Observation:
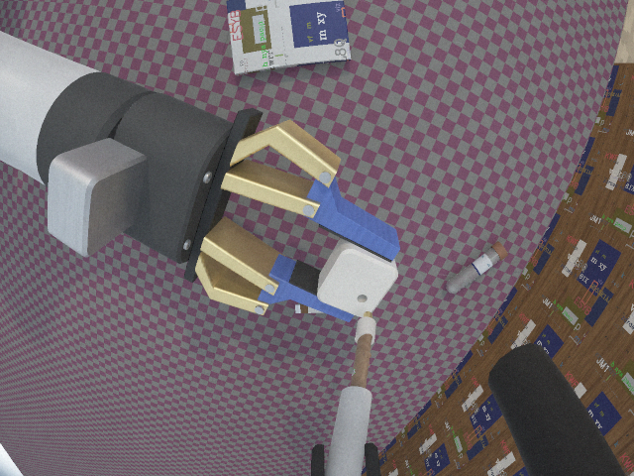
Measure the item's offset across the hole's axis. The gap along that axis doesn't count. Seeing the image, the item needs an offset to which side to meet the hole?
The left
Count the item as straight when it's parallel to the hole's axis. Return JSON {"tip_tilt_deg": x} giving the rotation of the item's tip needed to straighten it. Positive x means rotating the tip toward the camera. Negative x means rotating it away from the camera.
{"tip_tilt_deg": -2.8}
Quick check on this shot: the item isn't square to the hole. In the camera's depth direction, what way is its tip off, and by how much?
Toward the camera, 2.8°
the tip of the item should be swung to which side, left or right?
left
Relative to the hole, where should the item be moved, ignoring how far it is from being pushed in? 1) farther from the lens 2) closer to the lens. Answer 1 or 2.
2
